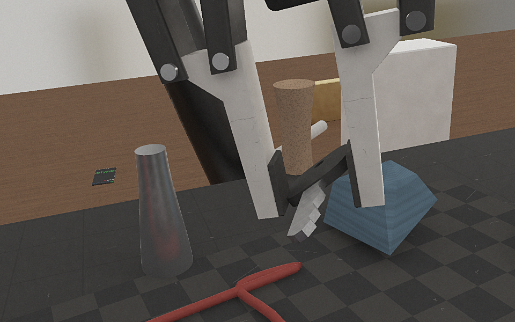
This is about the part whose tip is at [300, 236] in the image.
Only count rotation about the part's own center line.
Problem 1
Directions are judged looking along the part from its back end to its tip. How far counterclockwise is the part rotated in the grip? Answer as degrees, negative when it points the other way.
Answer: -28
